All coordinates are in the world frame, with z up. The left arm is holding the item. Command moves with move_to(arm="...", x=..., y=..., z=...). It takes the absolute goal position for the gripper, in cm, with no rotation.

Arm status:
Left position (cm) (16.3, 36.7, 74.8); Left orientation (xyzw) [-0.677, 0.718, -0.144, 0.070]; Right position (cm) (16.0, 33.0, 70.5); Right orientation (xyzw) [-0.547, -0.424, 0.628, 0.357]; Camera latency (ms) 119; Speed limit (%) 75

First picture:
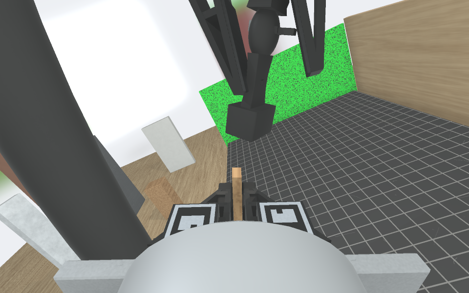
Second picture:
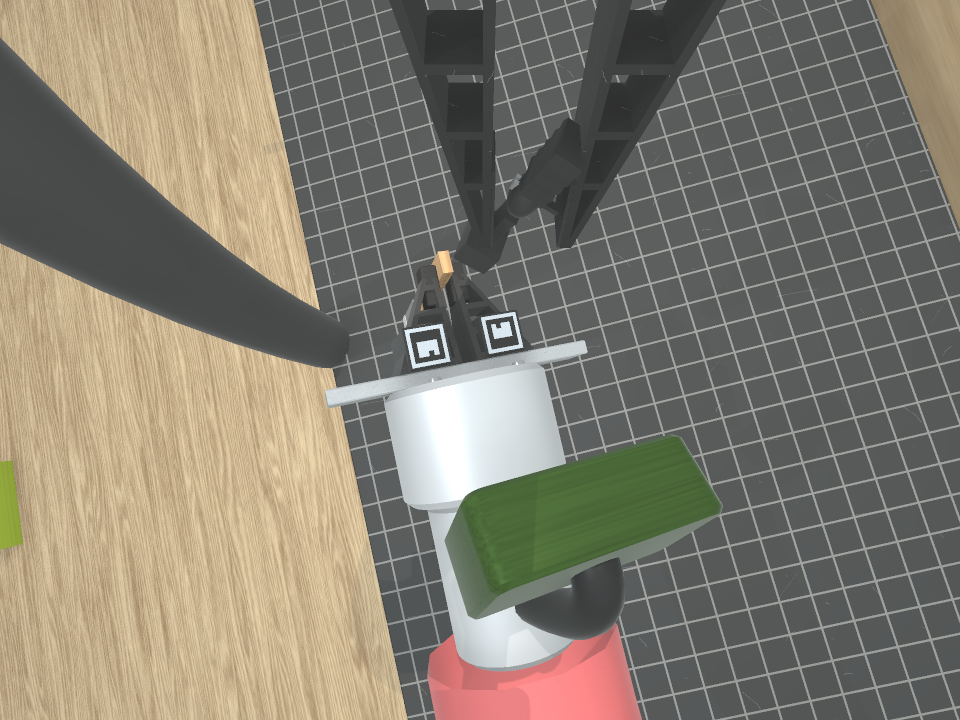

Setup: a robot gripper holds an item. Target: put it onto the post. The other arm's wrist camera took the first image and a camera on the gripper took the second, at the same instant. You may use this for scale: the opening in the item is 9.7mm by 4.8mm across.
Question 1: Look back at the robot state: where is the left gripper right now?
(16.3, 36.7, 74.8)
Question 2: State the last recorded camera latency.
119 ms
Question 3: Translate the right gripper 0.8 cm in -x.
move_to(arm="right", x=15.2, y=33.0, z=70.5)
